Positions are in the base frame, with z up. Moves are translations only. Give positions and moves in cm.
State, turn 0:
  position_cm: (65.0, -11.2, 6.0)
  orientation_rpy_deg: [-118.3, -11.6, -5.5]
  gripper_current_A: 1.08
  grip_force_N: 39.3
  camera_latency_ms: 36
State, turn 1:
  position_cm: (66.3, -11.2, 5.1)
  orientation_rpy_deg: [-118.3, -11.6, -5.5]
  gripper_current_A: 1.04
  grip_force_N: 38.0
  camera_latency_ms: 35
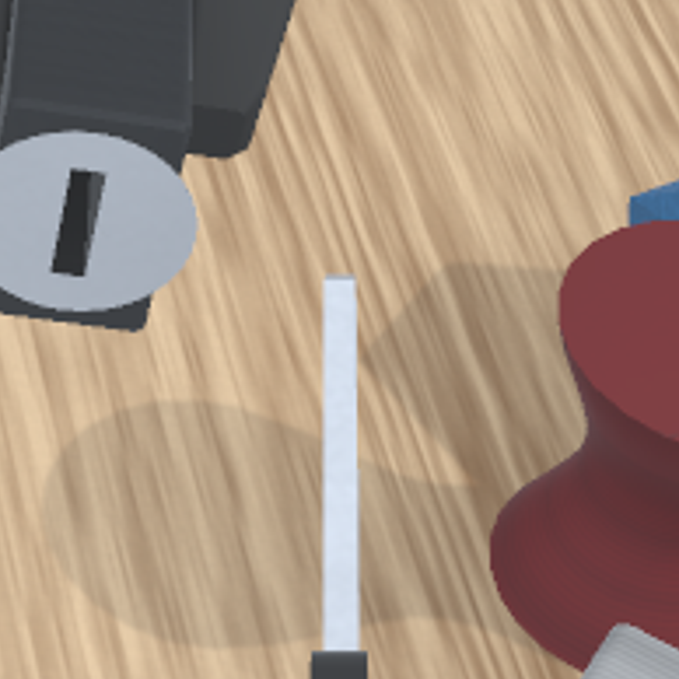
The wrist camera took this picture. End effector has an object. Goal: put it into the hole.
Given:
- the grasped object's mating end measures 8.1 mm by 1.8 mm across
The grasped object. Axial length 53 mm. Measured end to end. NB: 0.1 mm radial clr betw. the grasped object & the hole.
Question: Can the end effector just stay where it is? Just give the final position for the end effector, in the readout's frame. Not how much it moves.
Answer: (66.3, -11.2, 5.1)
